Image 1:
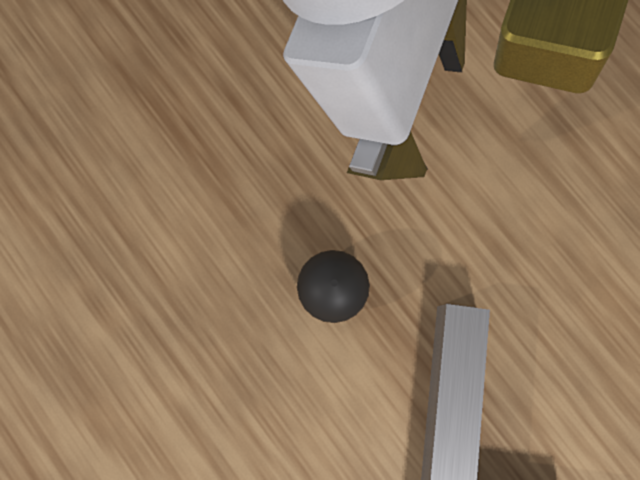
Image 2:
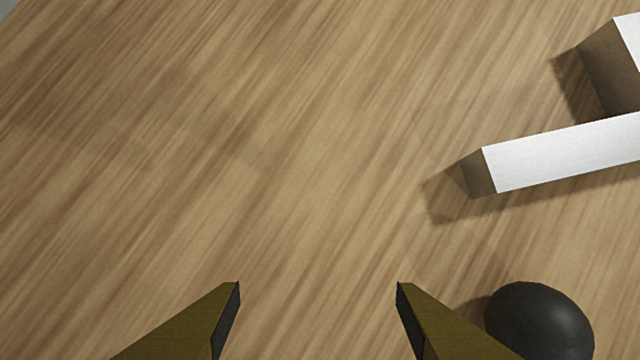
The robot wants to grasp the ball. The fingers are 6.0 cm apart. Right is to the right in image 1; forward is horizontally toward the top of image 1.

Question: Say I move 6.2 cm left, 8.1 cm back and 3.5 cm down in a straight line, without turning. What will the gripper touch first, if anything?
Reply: The ball
